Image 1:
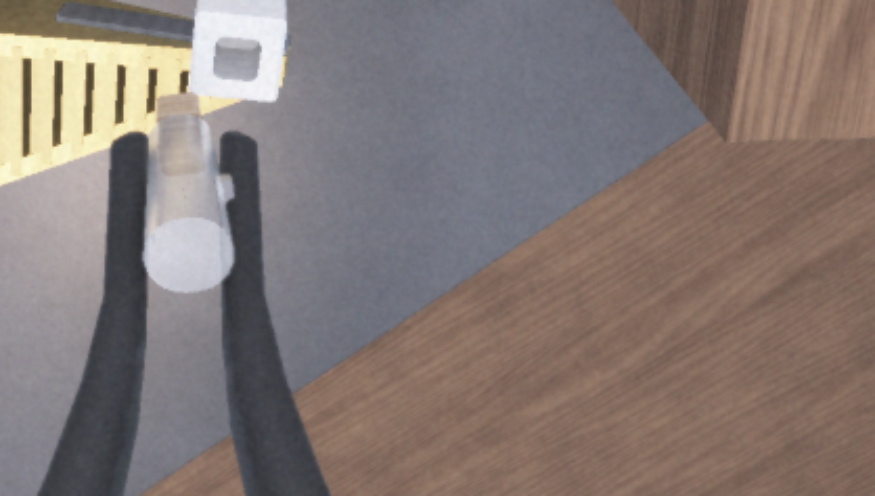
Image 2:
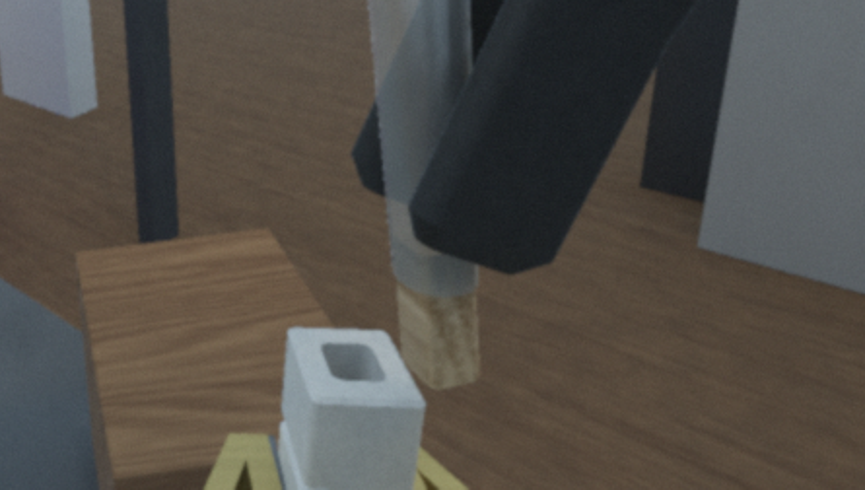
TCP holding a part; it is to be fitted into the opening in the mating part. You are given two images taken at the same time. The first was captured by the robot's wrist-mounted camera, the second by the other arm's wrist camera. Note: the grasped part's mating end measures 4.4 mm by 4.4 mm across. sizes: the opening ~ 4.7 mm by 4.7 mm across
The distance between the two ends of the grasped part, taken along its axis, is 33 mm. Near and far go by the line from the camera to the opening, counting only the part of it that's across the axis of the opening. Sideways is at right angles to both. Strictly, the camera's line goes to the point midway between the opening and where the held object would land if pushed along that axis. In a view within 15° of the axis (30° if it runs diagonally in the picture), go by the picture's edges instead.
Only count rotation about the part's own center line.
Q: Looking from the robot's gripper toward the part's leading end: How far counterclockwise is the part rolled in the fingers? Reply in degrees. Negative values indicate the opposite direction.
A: 6.5
